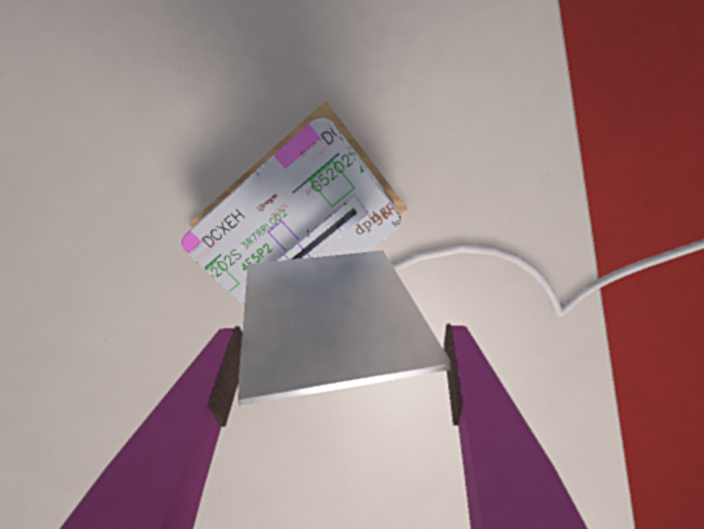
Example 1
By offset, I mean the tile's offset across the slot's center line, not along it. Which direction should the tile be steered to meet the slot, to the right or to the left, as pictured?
It should be steered to the left.
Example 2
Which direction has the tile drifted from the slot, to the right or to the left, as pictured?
It has drifted to the right.
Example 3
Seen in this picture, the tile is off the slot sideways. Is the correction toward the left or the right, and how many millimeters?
Toward the left, 6 mm
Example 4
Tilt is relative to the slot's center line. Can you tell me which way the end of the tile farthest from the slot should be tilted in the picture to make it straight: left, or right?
Left
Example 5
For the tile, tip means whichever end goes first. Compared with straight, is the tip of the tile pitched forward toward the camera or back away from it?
The tip is pitched forward toward the camera.
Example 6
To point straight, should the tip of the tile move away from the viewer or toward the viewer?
away
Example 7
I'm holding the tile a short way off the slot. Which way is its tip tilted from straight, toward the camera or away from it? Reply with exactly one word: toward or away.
toward
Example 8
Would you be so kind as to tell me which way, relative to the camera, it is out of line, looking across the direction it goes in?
Toward the camera
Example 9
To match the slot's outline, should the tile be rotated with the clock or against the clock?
against
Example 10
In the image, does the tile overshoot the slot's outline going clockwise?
Yes.
